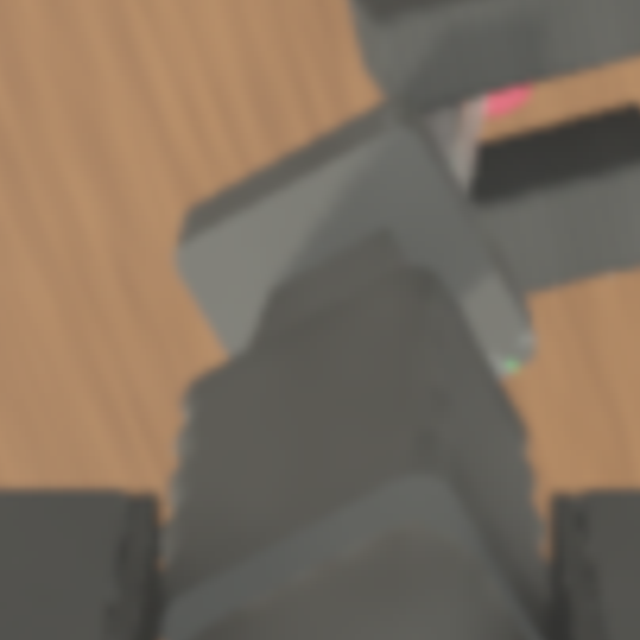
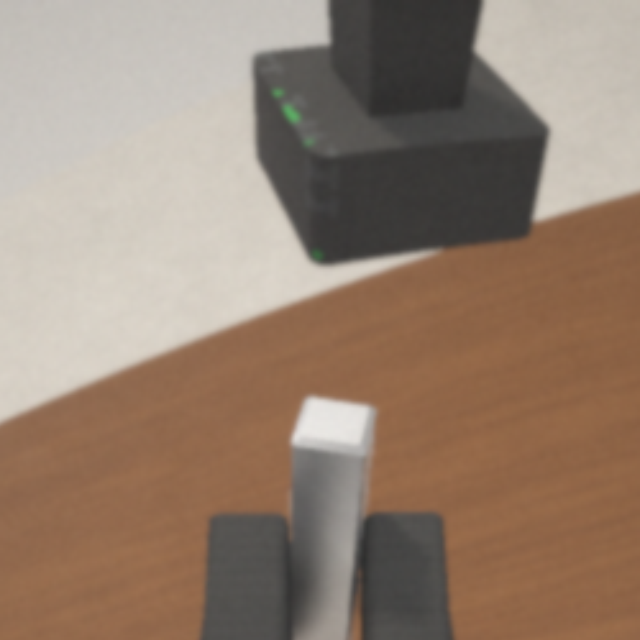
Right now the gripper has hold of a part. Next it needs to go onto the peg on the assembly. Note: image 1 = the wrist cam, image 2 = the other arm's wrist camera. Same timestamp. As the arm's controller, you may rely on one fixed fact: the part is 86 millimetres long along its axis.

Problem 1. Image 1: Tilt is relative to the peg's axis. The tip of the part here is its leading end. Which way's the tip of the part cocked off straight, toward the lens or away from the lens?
Away

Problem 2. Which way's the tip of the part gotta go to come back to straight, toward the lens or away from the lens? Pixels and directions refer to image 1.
Toward

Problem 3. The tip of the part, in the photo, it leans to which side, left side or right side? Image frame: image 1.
left

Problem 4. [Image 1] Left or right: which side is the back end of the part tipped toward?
Right

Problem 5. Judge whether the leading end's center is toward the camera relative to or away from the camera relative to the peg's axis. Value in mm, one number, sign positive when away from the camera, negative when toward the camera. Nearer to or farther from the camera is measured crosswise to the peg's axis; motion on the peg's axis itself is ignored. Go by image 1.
-2.3

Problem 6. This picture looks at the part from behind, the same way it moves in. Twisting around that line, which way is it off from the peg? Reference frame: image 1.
Counterclockwise.

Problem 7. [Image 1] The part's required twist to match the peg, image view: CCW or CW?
CW
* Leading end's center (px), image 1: (355, 262)
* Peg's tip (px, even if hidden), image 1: (406, 211)
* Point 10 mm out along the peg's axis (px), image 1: (395, 249)
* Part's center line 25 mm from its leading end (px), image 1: (355, 385)
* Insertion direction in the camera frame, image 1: [0.09, -0.20, 0.98]
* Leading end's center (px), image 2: (387, 191)
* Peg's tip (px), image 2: (335, 420)
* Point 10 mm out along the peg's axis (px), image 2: (340, 332)
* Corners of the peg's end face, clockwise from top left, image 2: (309, 396), (372, 405), (362, 447), (296, 437)
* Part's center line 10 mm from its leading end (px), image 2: (395, 77)
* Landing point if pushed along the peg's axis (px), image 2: (368, 415)
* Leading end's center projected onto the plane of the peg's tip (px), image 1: (384, 171)
